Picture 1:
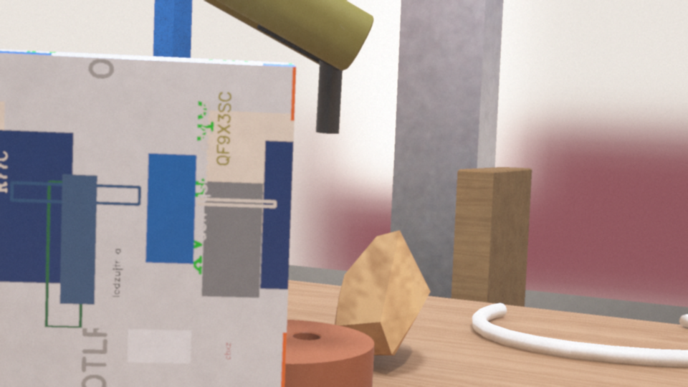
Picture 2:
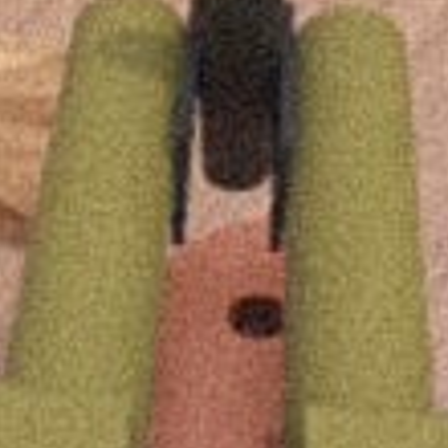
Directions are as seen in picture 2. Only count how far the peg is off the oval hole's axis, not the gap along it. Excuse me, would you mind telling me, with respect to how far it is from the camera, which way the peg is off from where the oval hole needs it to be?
Too far from the camera
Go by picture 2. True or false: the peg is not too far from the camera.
False
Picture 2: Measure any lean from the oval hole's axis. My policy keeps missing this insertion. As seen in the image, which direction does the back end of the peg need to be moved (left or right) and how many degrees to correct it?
Left, 4.1 degrees
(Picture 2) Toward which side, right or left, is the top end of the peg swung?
right
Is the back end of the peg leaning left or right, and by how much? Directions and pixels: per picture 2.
Right, 4.1°
